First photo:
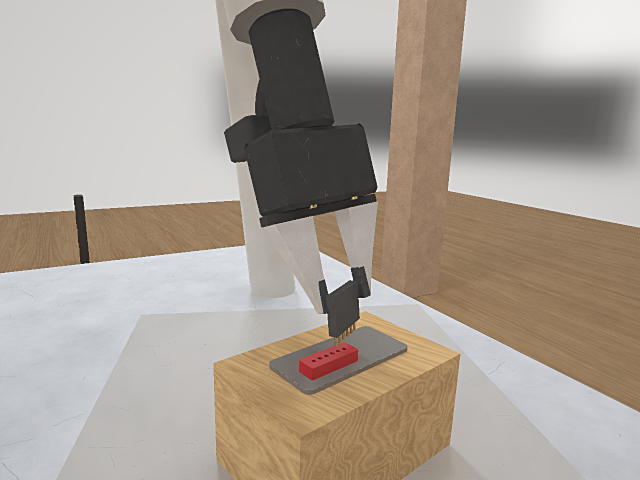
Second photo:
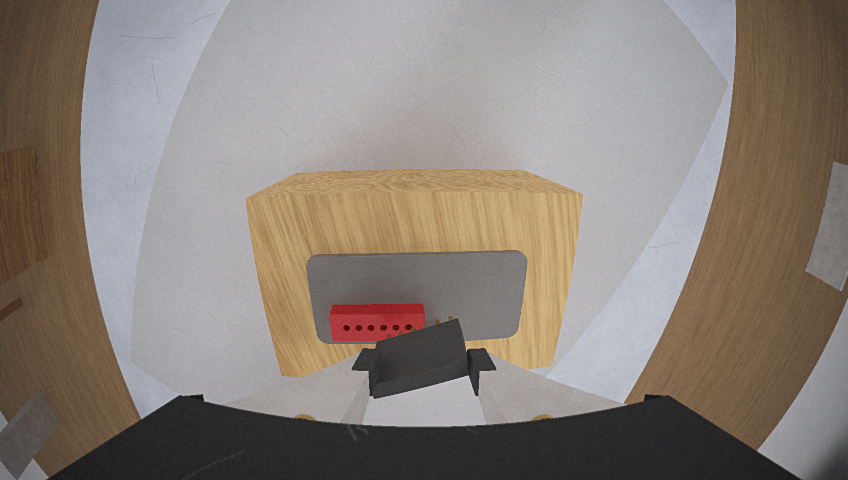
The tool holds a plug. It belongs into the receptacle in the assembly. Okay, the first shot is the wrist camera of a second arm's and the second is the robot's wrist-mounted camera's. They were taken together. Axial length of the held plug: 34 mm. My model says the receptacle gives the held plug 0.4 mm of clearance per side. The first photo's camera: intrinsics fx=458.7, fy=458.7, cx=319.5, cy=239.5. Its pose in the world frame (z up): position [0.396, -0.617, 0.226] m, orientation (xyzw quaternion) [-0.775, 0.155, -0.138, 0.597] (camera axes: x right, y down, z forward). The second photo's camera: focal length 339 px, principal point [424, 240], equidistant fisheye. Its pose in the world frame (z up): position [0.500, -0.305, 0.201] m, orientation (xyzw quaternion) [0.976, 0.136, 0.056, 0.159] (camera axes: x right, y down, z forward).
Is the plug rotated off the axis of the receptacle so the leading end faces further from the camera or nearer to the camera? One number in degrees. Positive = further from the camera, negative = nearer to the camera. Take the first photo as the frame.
-1

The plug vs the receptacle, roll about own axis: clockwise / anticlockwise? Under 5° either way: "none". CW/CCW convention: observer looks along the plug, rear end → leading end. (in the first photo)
anticlockwise

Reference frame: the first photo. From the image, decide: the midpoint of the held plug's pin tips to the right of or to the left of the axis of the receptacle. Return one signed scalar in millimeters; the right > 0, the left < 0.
9.9

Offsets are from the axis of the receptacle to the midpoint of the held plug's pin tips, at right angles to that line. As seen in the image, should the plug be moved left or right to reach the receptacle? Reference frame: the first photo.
Left

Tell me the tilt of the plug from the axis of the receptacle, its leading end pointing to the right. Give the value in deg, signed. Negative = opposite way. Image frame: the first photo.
6

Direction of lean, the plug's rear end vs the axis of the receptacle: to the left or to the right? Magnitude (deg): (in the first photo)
left, 6°

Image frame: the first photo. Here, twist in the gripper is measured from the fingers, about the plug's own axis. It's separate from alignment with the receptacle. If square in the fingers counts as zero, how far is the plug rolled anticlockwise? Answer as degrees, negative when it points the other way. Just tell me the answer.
19

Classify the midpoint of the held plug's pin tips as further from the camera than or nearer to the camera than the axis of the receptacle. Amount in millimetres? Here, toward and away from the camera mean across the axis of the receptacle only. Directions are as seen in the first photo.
further, 14.1 mm

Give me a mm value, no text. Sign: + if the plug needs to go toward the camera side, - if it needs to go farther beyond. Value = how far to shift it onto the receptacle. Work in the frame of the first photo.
14.1
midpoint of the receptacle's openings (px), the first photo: [329, 354]
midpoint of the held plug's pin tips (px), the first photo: [345, 337]
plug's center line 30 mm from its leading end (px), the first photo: [342, 294]
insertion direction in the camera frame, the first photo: [-0.03, 0.97, 0.25]
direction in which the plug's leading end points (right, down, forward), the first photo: [0.07, 0.97, 0.23]
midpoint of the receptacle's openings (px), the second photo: [377, 328]
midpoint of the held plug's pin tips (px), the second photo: [419, 327]
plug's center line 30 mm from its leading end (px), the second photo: [418, 373]
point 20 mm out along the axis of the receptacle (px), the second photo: [374, 358]
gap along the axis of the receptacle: 5.1 mm
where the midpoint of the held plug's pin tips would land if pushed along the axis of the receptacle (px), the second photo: [418, 320]
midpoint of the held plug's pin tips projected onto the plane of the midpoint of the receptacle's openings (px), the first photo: [345, 344]
